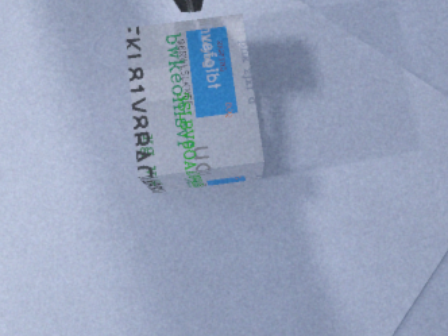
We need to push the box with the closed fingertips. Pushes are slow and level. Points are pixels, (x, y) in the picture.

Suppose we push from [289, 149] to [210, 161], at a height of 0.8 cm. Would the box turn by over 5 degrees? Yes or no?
Yes
